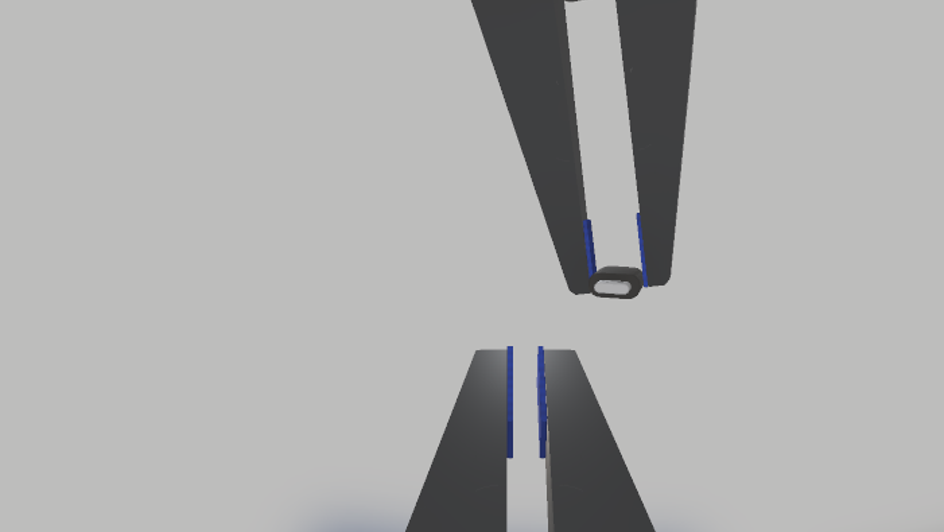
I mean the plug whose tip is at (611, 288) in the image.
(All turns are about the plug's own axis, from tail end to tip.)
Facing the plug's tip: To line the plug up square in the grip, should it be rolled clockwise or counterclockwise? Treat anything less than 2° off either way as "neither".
counterclockwise

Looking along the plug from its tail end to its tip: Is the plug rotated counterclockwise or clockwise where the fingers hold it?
counterclockwise

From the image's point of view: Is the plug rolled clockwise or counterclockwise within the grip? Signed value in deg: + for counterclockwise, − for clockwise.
-10

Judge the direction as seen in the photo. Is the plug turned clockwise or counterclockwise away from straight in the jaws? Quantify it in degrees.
10° clockwise
